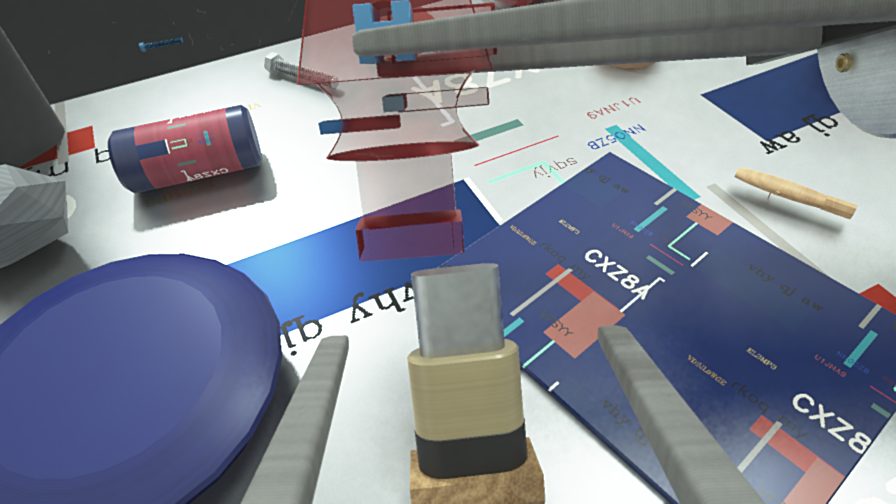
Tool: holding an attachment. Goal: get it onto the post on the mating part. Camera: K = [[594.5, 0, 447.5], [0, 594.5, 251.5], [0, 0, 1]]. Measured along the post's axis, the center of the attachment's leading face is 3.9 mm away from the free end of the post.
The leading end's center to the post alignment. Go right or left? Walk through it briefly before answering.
Leading end at (412, 250), post at (454, 269)
Gap along the axis ≈ 3.9 mm
Pushed straight on, it lands at (414, 264)
Its miss has a component of 39.6 px left
Scale that way ≈ 3.75 px/mm
Offset = 39.6 / 3.75 = 10.6 mm
Answer: Right
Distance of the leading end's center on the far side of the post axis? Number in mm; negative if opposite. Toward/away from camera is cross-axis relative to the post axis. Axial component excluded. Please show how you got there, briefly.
Leading end at (412, 250), post at (454, 269)
Gap along the axis ≈ 3.9 mm
Pushed straight on, it lands at (414, 264)
Its miss has a component of 9.3 px farther from the camera
Scale that way ≈ 0.74 px/mm
Offset = 9.3 / 0.74 = 12.6 mm
Answer: +12.6
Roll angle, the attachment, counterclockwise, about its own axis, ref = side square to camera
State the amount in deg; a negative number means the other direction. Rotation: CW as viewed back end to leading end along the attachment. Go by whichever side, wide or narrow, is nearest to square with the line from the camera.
-4
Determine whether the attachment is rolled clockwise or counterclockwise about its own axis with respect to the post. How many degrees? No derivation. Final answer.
Clockwise, 3°
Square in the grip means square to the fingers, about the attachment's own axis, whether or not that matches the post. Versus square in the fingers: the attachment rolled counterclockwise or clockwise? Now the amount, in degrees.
0°
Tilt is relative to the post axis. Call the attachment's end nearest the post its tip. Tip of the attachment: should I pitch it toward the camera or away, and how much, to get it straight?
Toward, 7°
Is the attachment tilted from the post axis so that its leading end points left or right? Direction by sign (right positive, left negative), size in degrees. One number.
-1
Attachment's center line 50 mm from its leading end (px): (393, 60)
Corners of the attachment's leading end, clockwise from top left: (365, 247), (462, 239), (464, 254), (359, 262)
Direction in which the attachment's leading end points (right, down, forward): [0.08, 0.95, 0.30]
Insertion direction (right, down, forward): [0.10, 0.98, 0.17]
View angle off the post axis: 78°
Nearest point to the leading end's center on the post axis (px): (453, 254)
